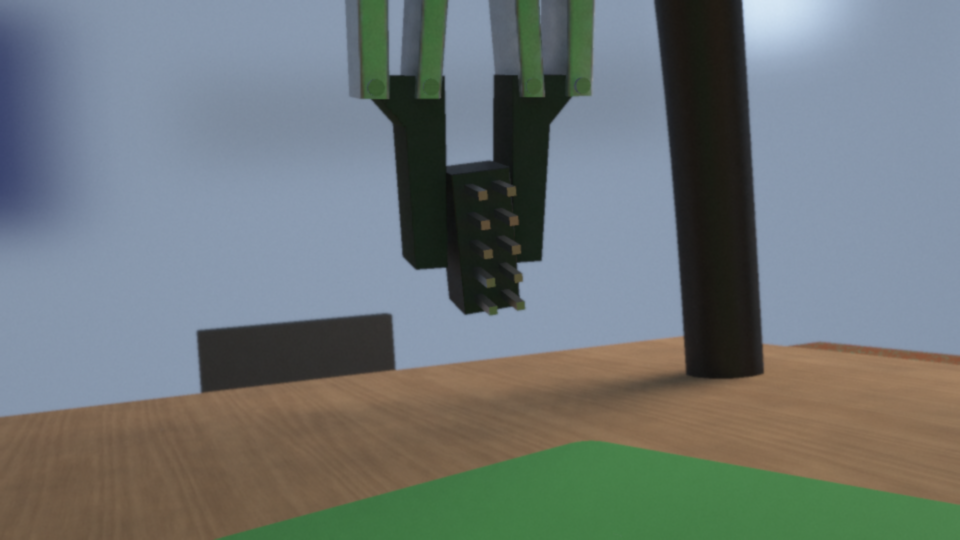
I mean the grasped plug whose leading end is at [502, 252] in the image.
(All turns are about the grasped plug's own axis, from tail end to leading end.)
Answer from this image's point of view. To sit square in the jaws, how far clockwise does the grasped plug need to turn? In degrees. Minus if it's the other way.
+5
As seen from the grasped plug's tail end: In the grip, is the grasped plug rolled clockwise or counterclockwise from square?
Clockwise
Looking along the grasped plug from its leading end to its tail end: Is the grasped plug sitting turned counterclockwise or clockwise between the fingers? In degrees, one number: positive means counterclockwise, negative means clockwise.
+5
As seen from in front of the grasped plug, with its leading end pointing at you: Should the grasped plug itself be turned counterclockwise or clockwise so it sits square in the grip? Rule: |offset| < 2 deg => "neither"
Clockwise
